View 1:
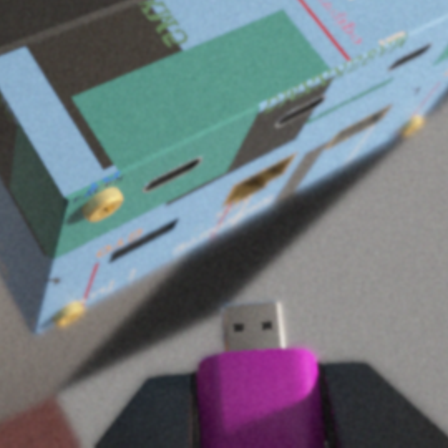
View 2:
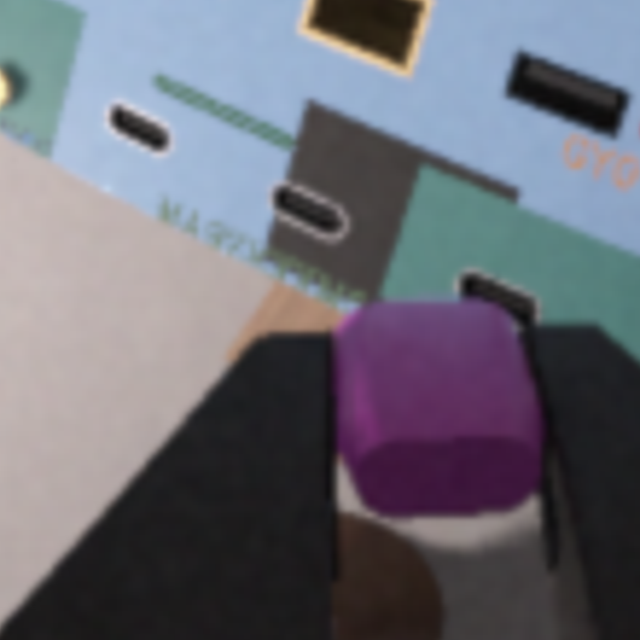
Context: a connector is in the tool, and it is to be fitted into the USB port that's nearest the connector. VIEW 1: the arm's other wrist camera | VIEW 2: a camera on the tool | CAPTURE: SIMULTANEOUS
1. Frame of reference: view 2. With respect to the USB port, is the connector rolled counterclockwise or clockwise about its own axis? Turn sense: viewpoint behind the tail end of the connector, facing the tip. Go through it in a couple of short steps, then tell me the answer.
Across its tip, its midline runs from (372, 308) to (465, 305)
Matched to the USB port, that would run from (374, 296) to (463, 316)
So it's rolled about 16° counterclockwise
Answer: counterclockwise
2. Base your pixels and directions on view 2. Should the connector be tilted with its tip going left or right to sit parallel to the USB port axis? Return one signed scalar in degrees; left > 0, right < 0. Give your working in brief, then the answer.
Tip at (419, 306)
20 mm back along its center line: (437, 416)
If it were straight, that would be at (306, 368)
The difference has a component of 115.6 px right
At about 11.9 px/mm, that's 115.6 / 11.9 = 9.7 mm
Its tail end leans asin(9.7 / 20) = 29° that way, so its tip points left
Answer: -29
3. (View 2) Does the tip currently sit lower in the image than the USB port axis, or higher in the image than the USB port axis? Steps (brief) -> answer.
Tip at (419, 306), USB port at (498, 298)
Gap along the axis ≈ 19.6 mm
Pushed straight in, it lands at (502, 259)
Its miss has a component of 40.1 px toward the top of the picture
Scale that way ≈ 9.49 px/mm
Offset = 40.1 / 9.49 = 4.2 mm
Answer: higher
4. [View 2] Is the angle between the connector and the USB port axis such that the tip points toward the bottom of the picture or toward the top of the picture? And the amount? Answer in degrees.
up, 9 degrees
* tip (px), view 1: (250, 304)
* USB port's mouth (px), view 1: (172, 174)
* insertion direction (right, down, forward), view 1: [-0.54, -0.75, 0.39]
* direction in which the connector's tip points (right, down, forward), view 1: [-0.05, -0.81, 0.58]
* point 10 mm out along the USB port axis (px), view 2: (458, 324)
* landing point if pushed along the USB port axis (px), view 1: (172, 185)
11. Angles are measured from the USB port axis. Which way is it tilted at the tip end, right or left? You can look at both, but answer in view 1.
right
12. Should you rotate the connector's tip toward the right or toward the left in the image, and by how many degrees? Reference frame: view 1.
Toward the left, 28°
